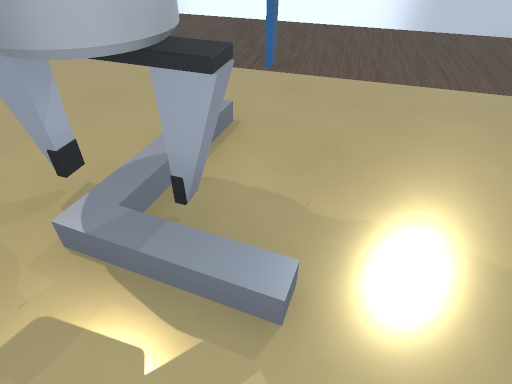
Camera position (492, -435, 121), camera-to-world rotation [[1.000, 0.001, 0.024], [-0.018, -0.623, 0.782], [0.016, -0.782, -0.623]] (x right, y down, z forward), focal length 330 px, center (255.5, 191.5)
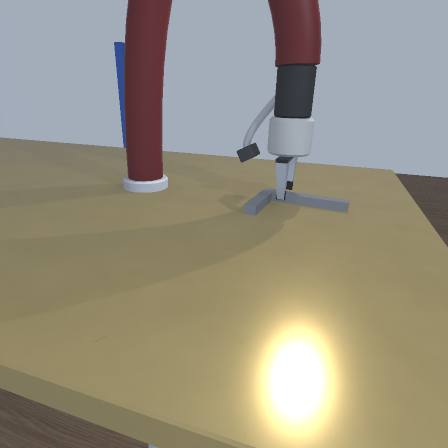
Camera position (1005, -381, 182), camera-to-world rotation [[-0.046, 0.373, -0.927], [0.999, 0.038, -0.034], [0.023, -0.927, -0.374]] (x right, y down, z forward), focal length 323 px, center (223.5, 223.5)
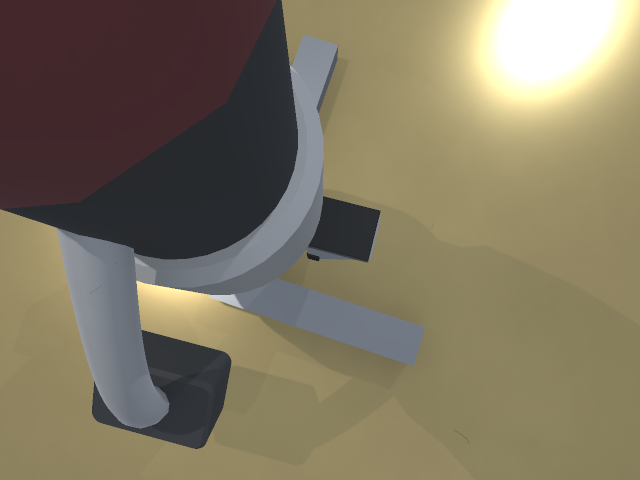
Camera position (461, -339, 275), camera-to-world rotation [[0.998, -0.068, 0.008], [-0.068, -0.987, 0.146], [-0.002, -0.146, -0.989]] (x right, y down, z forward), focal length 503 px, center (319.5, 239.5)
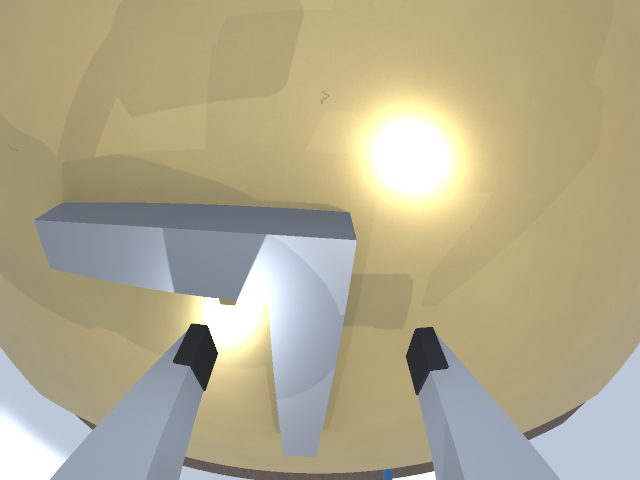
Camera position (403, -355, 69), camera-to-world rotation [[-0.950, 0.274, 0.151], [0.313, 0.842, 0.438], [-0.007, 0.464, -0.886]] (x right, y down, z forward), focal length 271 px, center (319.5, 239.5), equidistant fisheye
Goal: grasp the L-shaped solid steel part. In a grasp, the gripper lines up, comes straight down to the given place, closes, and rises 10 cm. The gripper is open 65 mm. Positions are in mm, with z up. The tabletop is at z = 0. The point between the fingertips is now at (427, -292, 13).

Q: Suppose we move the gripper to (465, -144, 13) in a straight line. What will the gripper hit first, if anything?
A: Nothing
